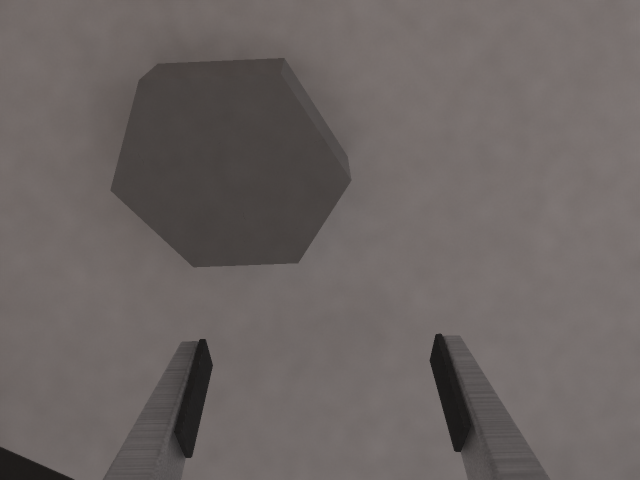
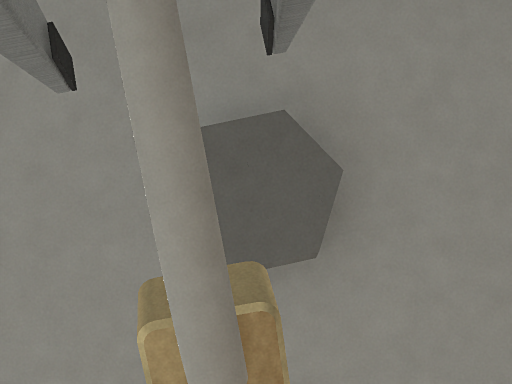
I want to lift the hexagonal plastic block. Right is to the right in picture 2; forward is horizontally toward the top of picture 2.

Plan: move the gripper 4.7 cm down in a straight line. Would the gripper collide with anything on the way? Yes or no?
Yes
